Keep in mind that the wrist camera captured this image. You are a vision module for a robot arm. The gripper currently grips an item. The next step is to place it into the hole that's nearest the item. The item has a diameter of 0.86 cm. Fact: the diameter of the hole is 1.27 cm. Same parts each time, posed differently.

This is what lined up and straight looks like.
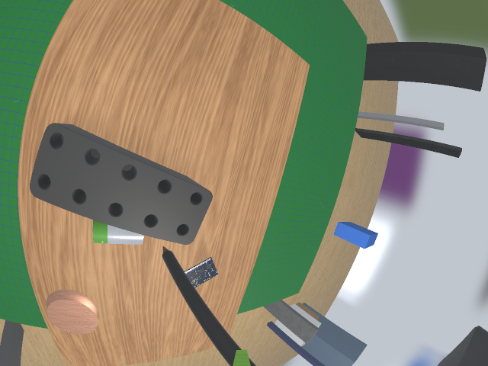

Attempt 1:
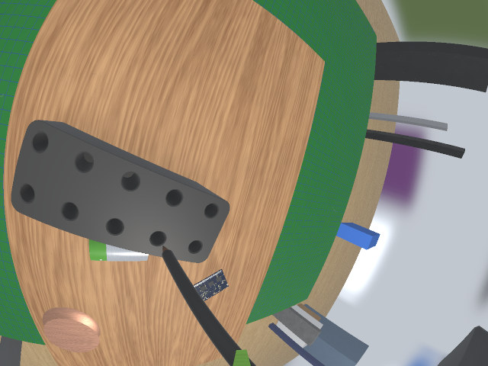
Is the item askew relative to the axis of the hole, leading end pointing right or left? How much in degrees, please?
0°
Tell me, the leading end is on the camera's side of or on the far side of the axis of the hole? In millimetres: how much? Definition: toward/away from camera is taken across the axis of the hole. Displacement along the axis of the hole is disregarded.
Far side, 1 mm
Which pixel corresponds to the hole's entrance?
(158, 238)

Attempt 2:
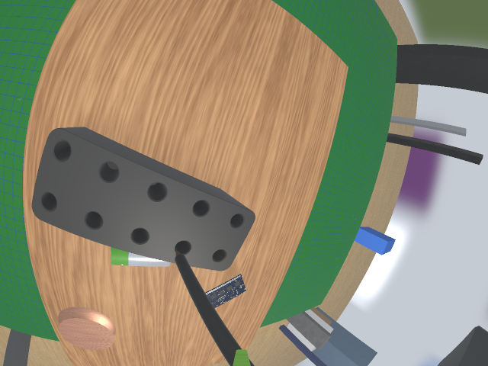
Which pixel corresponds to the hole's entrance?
(183, 248)

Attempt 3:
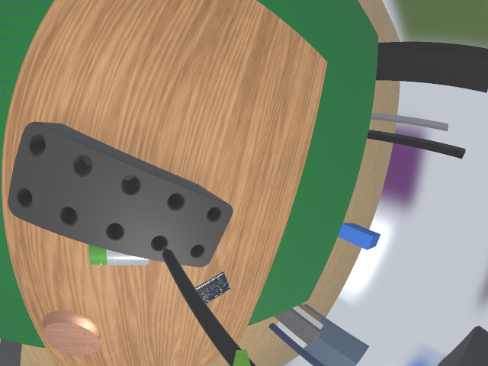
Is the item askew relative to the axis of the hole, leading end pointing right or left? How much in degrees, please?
0°
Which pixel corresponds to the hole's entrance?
(159, 243)

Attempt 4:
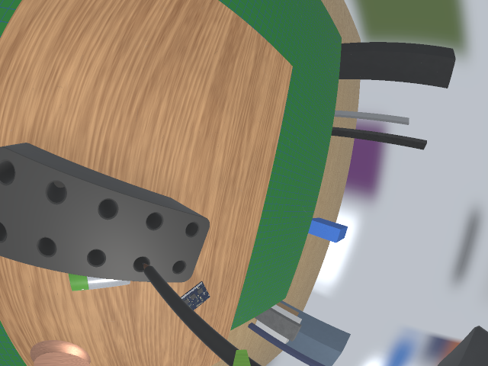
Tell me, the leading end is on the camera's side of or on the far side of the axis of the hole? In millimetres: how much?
Camera's side, 1 mm
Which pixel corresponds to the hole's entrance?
(141, 264)
